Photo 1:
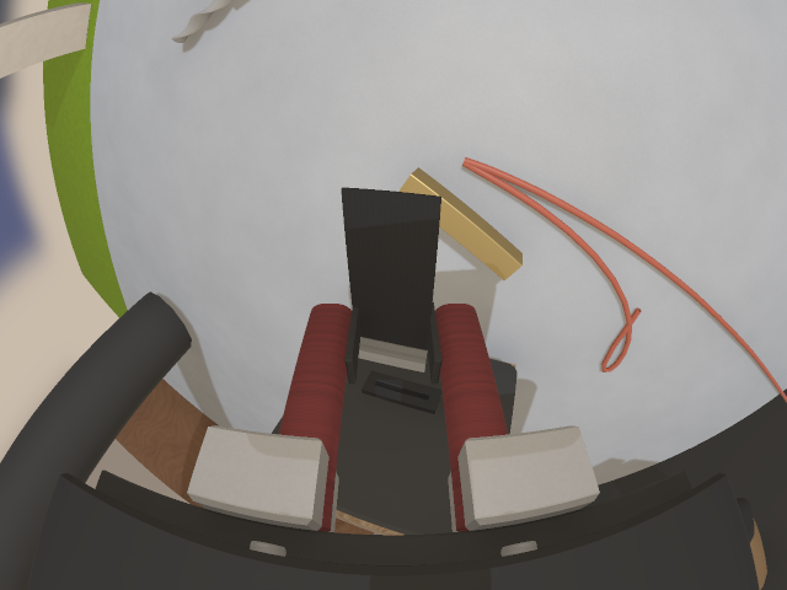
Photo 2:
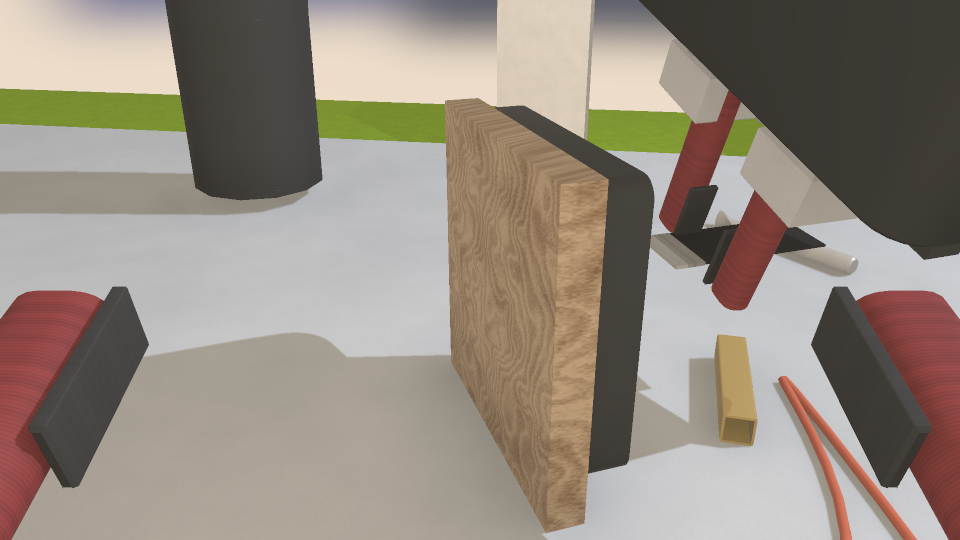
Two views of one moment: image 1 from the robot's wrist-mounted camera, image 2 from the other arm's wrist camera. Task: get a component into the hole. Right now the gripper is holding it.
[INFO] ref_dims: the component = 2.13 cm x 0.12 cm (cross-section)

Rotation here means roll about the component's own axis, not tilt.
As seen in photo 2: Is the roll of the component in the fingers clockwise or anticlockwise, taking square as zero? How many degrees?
16° anticlockwise
